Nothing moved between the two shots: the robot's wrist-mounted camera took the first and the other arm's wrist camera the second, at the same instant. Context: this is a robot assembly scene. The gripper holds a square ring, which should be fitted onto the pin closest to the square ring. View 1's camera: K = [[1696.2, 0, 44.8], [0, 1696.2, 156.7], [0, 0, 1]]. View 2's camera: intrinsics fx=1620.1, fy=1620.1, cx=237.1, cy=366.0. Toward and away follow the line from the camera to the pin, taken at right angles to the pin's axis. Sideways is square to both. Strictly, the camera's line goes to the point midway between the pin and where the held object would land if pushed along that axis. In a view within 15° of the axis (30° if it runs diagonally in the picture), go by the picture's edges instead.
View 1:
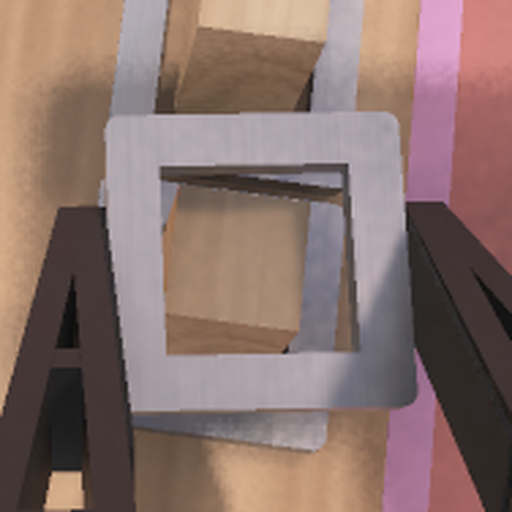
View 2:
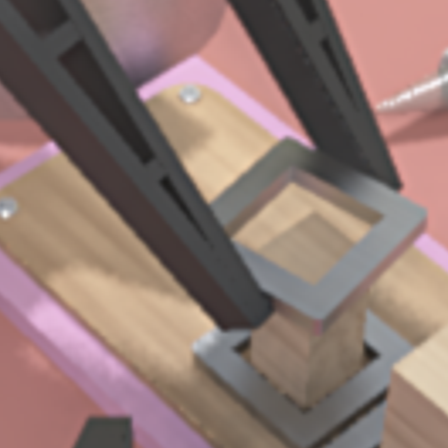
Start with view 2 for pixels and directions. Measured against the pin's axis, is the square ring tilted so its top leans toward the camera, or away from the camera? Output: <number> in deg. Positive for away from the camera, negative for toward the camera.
2

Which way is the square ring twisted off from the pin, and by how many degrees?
Counterclockwise, 9°

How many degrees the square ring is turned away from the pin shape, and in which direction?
9° counterclockwise

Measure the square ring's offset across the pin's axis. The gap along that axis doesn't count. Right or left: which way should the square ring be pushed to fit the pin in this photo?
It should be pushed to the right.

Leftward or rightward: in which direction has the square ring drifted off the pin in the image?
Leftward

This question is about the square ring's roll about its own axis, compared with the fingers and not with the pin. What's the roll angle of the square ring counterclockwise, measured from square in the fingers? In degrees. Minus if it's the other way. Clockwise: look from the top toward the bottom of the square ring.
0
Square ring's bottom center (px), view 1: (253, 265)
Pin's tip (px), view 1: (238, 257)
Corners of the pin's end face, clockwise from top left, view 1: (179, 184), (311, 201), (298, 331), (164, 313)
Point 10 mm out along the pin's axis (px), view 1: (251, 232)
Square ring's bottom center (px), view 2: (302, 240)
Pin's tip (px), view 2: (313, 254)
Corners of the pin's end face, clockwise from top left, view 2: (253, 251), (314, 210), (373, 256), (312, 300)
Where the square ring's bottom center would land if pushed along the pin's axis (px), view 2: (301, 253)
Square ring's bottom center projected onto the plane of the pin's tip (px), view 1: (249, 272)

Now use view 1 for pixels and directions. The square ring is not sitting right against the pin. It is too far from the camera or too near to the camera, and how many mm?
Too near to the camera, by 1 mm.
